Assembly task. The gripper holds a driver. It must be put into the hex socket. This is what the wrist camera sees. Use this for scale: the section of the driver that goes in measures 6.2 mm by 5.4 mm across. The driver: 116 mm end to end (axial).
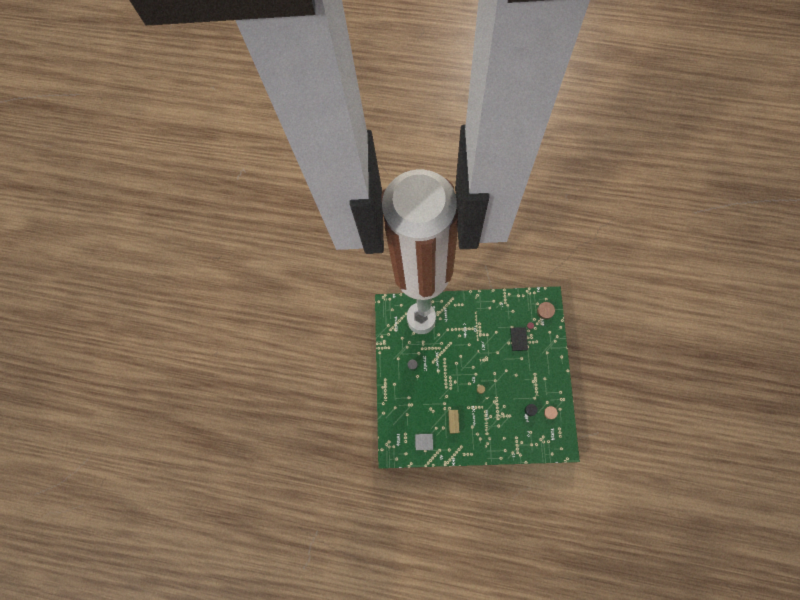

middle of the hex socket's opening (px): (421, 316)
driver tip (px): (424, 310)
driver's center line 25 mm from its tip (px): (423, 295)
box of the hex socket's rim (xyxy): [414, 309, 427, 322]
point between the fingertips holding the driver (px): (419, 219)
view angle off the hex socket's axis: 14°
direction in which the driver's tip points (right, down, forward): [0.05, 0.27, 0.96]

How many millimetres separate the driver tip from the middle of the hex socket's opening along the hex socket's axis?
Can't tell exactly when looking along the axis: about 0 to 24 mm. A side view would settle it.
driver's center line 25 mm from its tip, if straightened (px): (423, 295)
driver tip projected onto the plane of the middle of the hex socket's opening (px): (424, 312)

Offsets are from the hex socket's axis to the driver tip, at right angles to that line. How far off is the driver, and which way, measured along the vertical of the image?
1.7 mm toward the top

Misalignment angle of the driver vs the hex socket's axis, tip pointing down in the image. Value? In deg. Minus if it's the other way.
0
